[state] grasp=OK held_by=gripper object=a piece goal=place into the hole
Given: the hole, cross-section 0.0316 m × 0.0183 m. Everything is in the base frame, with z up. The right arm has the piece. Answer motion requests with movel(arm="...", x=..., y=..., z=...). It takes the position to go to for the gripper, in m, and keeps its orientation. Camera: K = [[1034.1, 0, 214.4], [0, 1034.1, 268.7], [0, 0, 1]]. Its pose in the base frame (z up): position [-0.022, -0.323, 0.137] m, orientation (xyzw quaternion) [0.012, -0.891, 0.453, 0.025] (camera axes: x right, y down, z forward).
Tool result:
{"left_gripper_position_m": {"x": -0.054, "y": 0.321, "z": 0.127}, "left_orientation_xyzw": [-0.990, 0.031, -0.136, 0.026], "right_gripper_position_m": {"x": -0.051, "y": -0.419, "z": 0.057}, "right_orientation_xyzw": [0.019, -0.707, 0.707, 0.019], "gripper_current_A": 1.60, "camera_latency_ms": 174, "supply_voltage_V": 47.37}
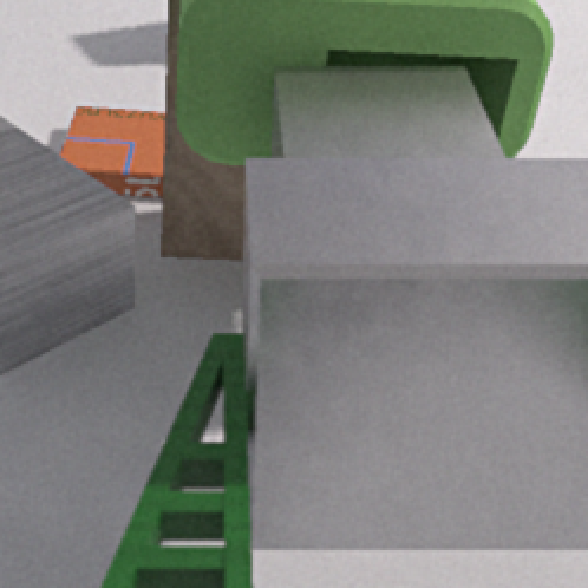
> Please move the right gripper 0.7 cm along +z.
movel(arm="right", x=-0.051, y=-0.419, z=0.064)

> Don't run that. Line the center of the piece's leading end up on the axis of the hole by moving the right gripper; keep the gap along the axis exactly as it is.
movel(arm="right", x=-0.059, y=-0.419, z=0.058)
